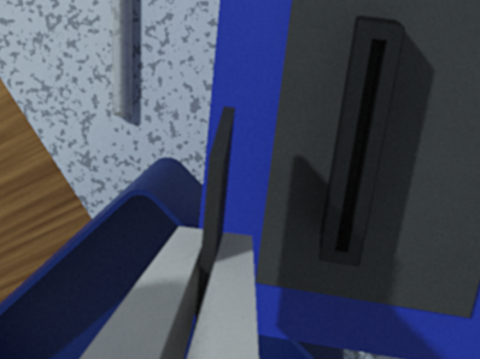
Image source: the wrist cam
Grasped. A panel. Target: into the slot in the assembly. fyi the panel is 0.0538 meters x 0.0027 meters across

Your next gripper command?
Swing the panel's tail end 5.8° left, pivoting on its leading end. Move the panel 30.7 mm right and 19.5 mm to the near side. Then push it straight in.
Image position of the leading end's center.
[219, 212]
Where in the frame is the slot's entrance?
[359, 152]
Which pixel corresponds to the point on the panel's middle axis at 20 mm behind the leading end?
[212, 248]
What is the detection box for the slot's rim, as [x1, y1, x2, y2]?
[334, 38, 387, 252]
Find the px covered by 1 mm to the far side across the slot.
4.0
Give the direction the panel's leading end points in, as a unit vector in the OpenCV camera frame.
[0.04, -0.33, 0.94]
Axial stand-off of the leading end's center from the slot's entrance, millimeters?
8.4 mm
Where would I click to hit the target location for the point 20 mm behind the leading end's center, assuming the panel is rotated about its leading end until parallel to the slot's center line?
[203, 247]
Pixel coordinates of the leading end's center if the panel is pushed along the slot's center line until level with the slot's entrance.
[225, 200]
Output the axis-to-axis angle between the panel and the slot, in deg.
5.8
